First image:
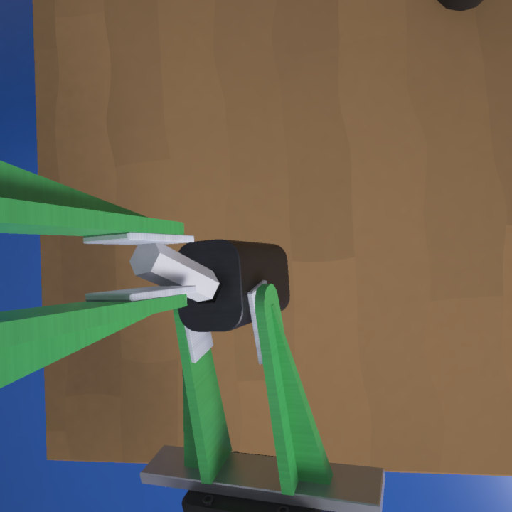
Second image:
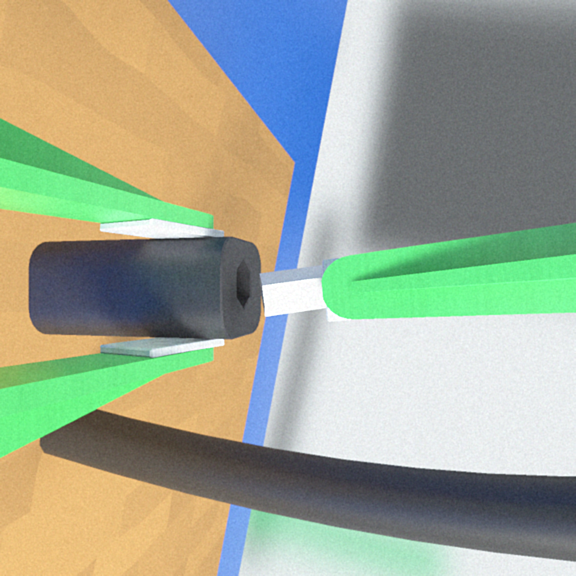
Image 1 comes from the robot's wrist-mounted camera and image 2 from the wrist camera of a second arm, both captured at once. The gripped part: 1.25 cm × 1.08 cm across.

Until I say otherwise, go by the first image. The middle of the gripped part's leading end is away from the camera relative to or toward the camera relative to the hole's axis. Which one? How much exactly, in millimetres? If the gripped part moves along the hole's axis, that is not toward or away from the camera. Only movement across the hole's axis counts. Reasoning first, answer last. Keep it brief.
The first image: tip at x=205, y=286, hole at x=204, y=286
The second image: tip at x=262, y=294, hole at x=244, y=283
Let g be the gap along the axis, d the offset away from the first image's camera, and s the offset downward in the first image
s ≈ 0.1 mm
In the first image it looks -0.2 mm out along the axis: 0.48 g + 0.88 d = -0.2
In the second image it looks 5.2 mm out along the axis: 0.95 g - 0.02 d - 0.32 s = 5.2
Solving: g = 5.4 mm, d = -3.2 mm
So: toward, 3.2 mm
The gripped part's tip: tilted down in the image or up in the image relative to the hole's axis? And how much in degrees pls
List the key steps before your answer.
Tip at x=205, y=286
30 mm back along its center line: x=148, y=259
If it were straight, that would be at x=157, y=292
The difference has a component of 34.7 px up in the image
At about 3.27 px/mm, that's 34.7 / 3.27 = 10.6 mm
Its tail end leans asin(10.6 / 30) = 21° that way, so its tip points down in the image
So: down, 21 degrees
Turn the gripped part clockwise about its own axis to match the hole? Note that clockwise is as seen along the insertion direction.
yes
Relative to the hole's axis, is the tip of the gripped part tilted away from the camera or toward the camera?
toward
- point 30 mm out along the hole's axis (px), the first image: x=158, y=292
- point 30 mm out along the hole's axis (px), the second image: x=348, y=283
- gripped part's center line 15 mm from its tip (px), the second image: x=313, y=287
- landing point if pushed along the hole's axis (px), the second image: x=244, y=294
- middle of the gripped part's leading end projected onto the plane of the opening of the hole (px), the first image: x=212, y=285
